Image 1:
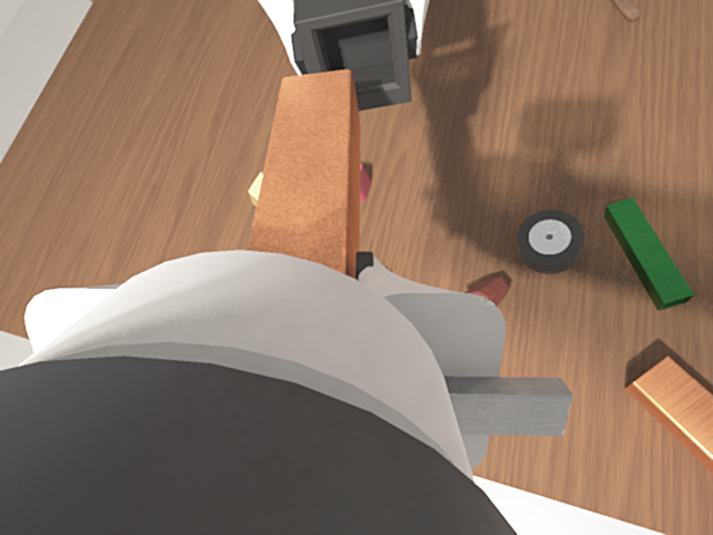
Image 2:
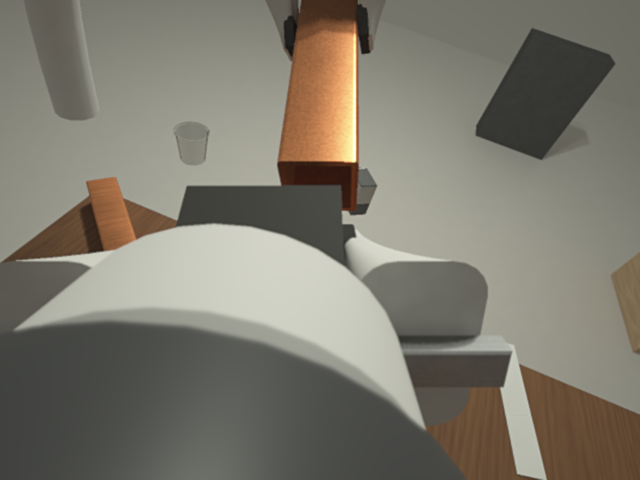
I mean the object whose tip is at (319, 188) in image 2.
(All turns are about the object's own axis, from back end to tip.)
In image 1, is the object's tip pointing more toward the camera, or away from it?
away
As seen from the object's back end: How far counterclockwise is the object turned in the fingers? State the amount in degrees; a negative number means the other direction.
8
